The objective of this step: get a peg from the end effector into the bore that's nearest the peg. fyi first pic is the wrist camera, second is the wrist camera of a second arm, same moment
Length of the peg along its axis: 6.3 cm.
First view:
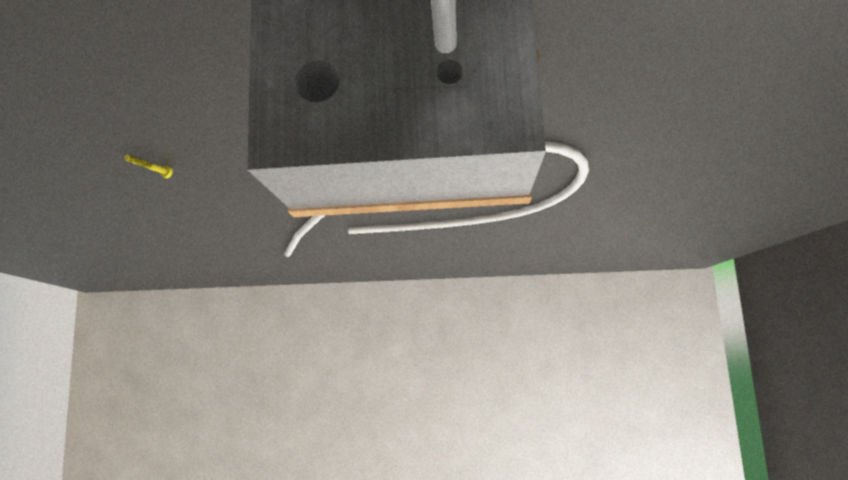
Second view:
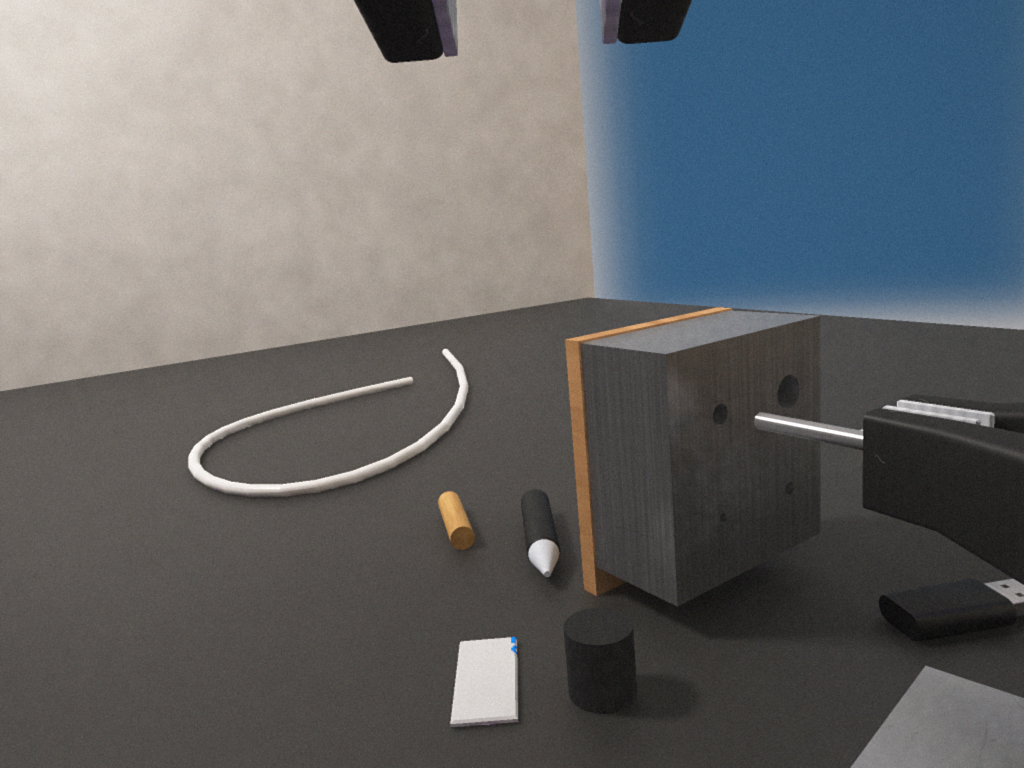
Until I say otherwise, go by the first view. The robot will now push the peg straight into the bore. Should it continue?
Yes. It's lined up and straight, so slide it straight in.
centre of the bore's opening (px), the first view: (449,71)
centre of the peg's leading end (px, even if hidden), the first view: (445,44)
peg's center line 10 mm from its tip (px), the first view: (444,18)
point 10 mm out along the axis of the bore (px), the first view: (448,49)
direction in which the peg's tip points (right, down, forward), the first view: [0.07, 0.21, 0.98]
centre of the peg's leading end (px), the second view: (758,420)
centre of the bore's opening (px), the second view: (720,414)
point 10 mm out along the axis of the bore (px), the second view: (749,420)
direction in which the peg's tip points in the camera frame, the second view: [-0.57, -0.13, 0.81]
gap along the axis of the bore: 13 mm
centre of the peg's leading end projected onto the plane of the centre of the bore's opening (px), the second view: (721,413)
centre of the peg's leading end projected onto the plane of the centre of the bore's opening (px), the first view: (447,73)

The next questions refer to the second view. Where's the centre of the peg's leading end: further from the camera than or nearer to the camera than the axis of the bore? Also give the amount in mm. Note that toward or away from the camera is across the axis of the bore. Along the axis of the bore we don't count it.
0 mm

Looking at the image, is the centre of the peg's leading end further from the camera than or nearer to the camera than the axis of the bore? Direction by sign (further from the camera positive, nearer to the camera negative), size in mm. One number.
0
